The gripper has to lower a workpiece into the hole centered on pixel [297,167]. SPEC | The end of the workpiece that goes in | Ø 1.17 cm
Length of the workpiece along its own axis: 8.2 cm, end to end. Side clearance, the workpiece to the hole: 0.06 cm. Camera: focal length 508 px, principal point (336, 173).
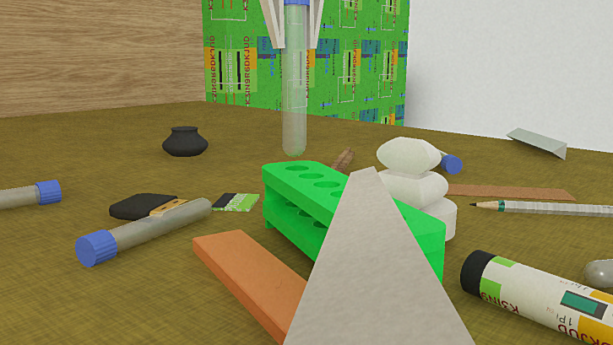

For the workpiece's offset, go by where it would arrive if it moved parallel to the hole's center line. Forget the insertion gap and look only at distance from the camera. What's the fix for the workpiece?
Move it away from the camera.
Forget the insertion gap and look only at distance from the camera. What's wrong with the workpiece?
Too close to the camera.
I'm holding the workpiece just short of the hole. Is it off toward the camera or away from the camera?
It's off toward the camera.
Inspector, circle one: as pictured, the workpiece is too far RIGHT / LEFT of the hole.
Left
